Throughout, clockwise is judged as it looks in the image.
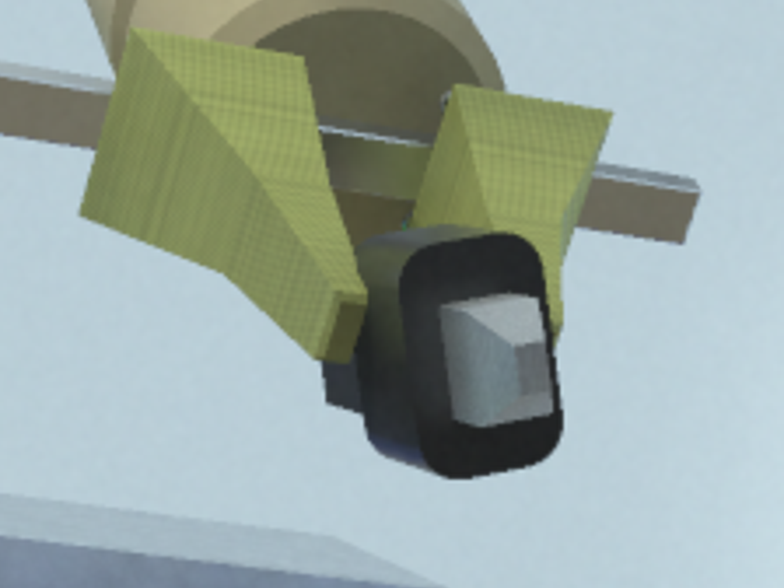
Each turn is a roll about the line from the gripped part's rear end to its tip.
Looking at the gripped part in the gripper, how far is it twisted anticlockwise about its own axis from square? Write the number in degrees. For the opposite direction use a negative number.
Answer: +17.7
